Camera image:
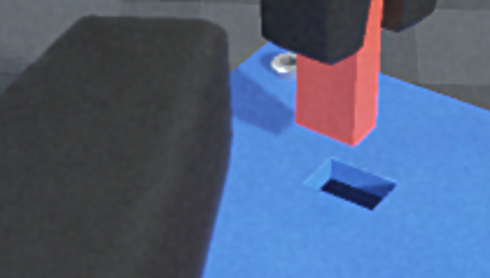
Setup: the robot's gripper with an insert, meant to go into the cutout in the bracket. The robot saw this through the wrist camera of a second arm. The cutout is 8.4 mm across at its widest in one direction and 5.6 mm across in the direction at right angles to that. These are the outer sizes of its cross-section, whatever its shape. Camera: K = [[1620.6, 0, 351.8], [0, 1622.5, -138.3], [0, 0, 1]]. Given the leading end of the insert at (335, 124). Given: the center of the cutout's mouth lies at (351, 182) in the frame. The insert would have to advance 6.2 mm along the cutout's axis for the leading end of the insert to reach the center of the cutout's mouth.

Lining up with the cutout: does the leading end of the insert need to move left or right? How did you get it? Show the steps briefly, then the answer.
Leading end at (335, 124), cutout at (351, 182)
Gap along the axis ≈ 6.2 mm
Pushed straight in, it lands at (333, 172)
Its miss has a component of 18.0 px left
Scale that way ≈ 9.27 px/mm
Offset = 18.0 / 9.27 = 1.9 mm
=> Right
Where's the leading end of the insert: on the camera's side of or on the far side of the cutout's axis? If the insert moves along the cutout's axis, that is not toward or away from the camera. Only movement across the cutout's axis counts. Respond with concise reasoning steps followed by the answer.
Leading end at (335, 124), cutout at (351, 182)
Gap along the axis ≈ 6.2 mm
Pushed straight in, it lands at (333, 172)
Its miss has a component of 10.0 px away from the camera
Scale that way ≈ 5.62 px/mm
Offset = 10.0 / 5.62 = 1.8 mm
=> Far side
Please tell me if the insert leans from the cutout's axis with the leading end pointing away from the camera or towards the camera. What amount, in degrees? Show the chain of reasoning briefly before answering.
Leading end at (335, 124)
10 mm back along its center line: (338, 45)
If it were straight, that would be at (338, 44)
The difference has a component of 0.8 px towards the camera
At about 5.12 px/mm, that's 0.8 / 5.12 = 0.2 mm
Its upper end leans asin(0.2 / 10) = 1° that way, so its leading end points away from the camera
=> 1 deg away
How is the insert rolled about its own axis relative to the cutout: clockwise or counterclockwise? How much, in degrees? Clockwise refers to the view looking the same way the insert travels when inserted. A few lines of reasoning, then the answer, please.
Across its leading end, its midline runs from (306, 113) to (364, 136)
Matched to the cutout, that would run from (306, 113) to (365, 136)
So it's rolled about 1° clockwise
=> 1 deg clockwise
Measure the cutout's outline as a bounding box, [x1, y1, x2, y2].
[304, 157, 397, 209]
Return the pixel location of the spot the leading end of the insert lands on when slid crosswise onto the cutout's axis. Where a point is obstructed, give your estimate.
(353, 135)
